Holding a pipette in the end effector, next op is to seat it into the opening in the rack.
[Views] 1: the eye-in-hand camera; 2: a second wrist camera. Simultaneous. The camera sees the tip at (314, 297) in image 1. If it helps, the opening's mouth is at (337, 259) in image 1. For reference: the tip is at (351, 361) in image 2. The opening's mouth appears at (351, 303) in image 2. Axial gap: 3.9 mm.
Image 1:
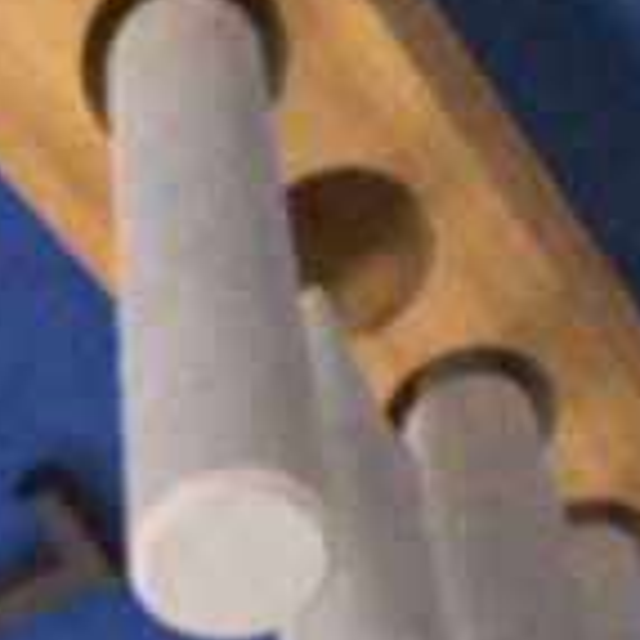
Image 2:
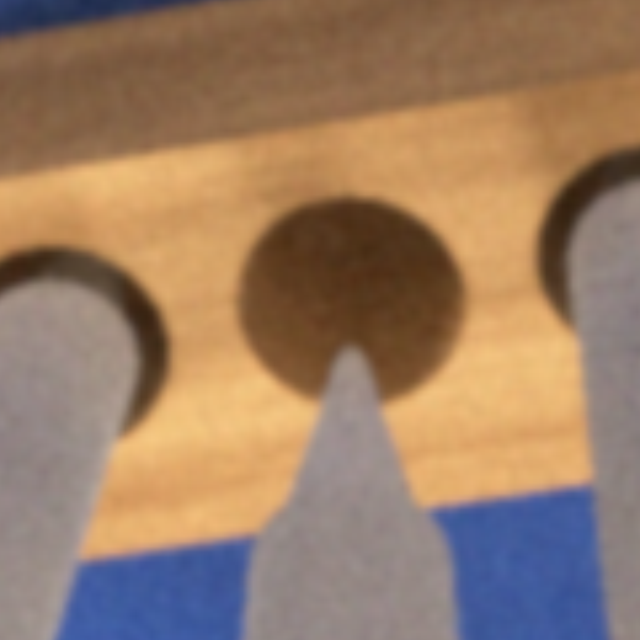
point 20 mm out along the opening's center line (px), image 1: (361, 383)
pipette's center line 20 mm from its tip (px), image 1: (334, 437)
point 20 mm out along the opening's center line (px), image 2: (335, 439)
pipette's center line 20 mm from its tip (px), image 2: (350, 516)
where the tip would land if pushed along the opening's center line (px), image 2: (353, 336)
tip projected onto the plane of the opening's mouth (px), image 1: (310, 274)
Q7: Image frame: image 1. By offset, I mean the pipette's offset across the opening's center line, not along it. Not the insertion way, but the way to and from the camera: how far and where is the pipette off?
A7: 0.8 mm too far from the camera
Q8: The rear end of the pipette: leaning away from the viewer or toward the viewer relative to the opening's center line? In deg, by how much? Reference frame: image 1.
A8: 3° away
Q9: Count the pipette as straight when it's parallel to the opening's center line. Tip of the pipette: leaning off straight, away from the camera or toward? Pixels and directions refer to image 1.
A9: Toward
